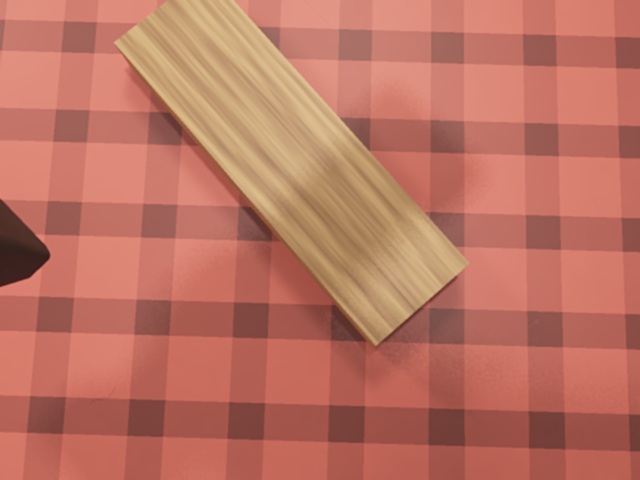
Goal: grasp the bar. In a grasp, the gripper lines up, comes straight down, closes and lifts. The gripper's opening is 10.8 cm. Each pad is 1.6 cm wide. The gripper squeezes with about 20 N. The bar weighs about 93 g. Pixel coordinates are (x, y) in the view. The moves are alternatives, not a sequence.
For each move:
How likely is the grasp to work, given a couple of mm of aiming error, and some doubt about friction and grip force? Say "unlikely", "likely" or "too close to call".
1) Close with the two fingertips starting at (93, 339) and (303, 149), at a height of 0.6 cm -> unlikely
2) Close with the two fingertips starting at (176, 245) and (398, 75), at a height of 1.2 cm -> likely
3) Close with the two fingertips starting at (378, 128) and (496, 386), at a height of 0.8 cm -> unlikely
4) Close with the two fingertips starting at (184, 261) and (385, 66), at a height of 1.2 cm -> likely
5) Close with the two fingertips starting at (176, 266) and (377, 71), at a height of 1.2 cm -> likely
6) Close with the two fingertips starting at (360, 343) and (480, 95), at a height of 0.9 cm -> unlikely
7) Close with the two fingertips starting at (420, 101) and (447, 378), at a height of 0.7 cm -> unlikely
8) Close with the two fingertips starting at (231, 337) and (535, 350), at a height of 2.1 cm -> unlikely
